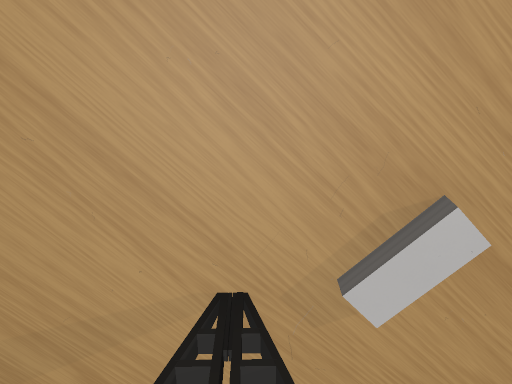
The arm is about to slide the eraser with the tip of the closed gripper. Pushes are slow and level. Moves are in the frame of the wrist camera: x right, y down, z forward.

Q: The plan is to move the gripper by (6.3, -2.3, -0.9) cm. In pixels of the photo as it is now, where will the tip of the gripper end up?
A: (388, 246)

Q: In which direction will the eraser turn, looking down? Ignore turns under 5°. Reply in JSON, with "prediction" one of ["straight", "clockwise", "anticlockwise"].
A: {"prediction": "straight"}

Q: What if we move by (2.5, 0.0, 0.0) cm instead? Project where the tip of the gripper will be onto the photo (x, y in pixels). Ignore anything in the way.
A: (291, 297)

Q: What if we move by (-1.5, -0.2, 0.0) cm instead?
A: (196, 291)

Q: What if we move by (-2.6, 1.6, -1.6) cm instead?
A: (161, 349)

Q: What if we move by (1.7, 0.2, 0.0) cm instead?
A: (272, 302)
